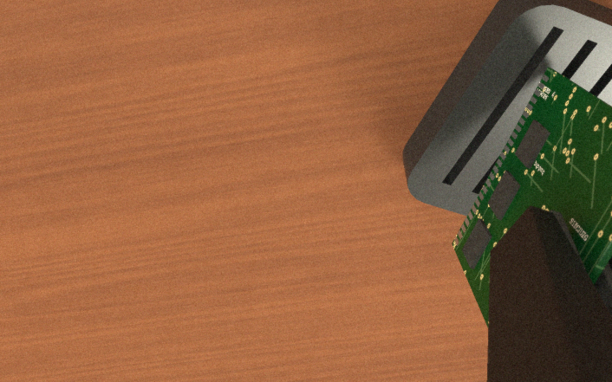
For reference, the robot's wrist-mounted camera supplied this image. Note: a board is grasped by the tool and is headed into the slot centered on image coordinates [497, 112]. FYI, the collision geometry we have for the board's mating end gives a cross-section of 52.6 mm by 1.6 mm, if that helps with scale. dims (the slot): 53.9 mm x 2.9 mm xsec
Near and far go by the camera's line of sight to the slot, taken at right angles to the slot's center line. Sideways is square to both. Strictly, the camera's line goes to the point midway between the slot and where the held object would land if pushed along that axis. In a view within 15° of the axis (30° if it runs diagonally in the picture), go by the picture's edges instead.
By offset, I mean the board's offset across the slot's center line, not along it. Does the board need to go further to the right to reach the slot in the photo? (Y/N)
Y
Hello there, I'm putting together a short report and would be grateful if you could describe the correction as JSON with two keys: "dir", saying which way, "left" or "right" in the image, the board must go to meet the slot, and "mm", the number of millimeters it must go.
{"dir": "right", "mm": 3.6}
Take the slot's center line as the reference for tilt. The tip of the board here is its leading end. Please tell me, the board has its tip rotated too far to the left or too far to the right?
Too far to the left.
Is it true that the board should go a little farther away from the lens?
No
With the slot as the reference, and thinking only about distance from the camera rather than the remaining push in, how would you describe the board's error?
Further from the camera than the target
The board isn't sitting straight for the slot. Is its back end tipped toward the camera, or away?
Toward
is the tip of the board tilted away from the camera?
yes
